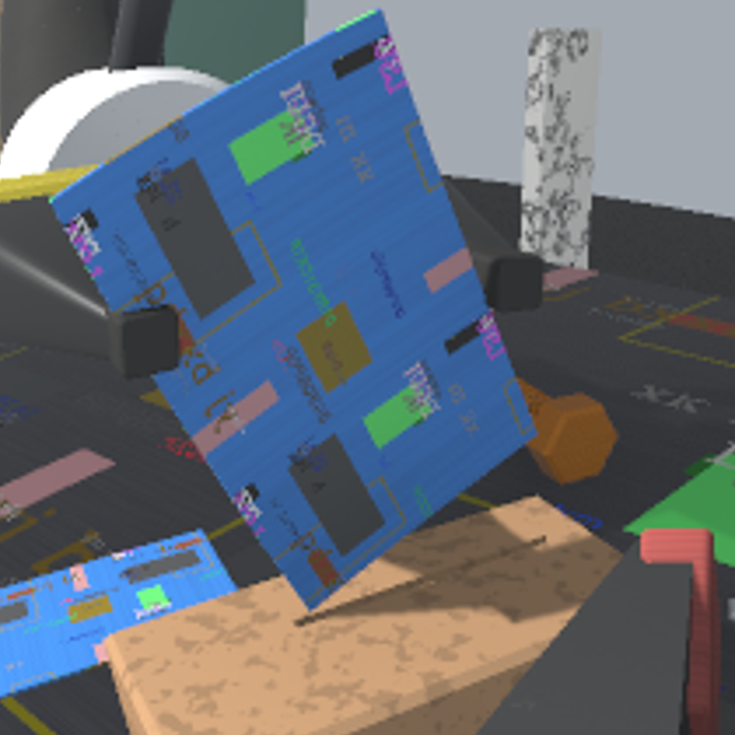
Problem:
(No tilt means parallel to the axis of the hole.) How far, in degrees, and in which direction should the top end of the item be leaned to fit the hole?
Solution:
19.1° to the right
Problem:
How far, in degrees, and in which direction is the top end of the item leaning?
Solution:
19.1° to the left
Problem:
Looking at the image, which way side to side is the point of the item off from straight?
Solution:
Right
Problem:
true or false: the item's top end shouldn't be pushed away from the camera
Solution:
false
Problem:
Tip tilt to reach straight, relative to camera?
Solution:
14.7° toward the camera.
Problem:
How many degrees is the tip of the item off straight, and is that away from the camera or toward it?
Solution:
14.7°, away from the camera
